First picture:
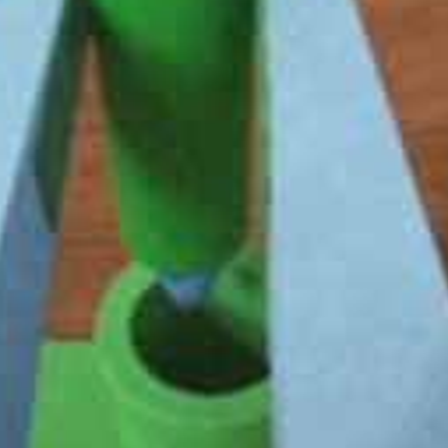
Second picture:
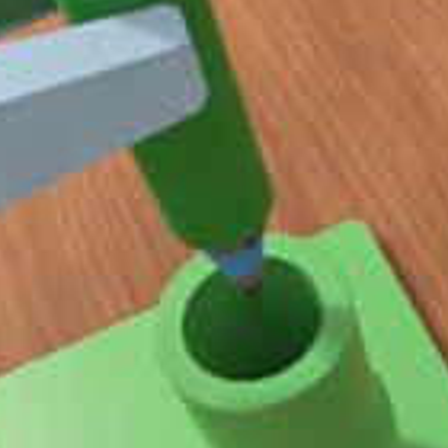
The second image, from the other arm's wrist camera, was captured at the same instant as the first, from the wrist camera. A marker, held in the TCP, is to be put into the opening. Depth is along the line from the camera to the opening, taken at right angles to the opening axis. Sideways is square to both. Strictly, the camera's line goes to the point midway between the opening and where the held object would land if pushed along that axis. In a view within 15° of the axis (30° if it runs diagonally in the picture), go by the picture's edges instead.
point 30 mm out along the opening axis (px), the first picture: (207, 214)
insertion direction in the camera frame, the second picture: [0.13, 0.56, 0.82]
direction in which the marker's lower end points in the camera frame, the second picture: [0.13, 0.56, 0.82]
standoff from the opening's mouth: 1.2 mm

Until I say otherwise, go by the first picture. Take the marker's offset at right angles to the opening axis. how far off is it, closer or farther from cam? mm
farther, 1.9 mm

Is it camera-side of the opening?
No.
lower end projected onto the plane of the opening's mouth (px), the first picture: (191, 316)

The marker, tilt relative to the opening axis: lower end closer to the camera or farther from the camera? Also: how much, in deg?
0°
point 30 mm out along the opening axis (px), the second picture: (204, 204)
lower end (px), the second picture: (256, 294)
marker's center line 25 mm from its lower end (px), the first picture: (184, 220)
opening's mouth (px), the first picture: (211, 326)
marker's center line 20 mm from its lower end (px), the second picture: (226, 222)

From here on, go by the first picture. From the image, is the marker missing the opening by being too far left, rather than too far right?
Yes

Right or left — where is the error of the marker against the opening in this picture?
Left
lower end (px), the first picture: (190, 312)

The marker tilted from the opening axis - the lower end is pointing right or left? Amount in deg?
0°
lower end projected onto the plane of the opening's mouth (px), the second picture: (257, 298)
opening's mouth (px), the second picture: (252, 316)

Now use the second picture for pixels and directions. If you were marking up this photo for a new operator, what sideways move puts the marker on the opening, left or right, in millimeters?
Left, 1.9 mm
